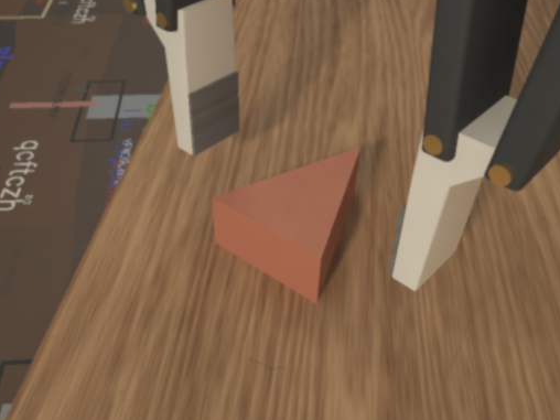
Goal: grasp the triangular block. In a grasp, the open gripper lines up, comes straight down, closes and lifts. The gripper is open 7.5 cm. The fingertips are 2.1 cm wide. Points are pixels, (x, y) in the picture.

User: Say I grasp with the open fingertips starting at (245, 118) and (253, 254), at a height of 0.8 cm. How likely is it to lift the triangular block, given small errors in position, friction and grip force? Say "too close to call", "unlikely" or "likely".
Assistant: unlikely
